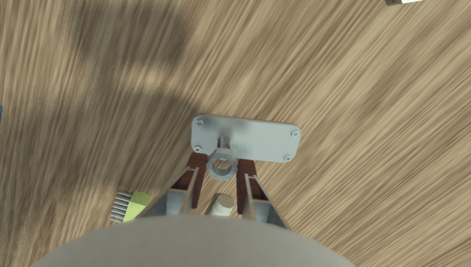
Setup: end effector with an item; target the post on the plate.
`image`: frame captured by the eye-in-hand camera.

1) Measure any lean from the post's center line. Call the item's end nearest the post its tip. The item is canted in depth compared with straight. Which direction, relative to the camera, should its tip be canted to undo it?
Toward the camera
